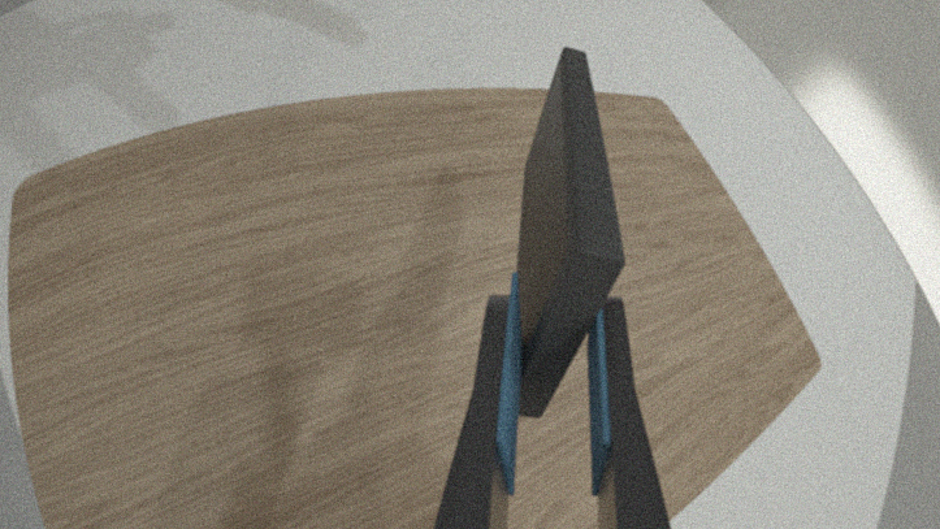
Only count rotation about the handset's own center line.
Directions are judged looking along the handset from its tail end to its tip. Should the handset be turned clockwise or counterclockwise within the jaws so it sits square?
Counterclockwise
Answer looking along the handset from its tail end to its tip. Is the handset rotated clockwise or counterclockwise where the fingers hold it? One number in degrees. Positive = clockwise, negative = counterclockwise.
16
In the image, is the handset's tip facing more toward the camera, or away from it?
Away
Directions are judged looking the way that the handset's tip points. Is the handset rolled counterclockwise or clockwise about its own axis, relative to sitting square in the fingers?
Clockwise
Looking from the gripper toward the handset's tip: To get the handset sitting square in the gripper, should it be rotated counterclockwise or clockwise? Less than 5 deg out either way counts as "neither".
Counterclockwise
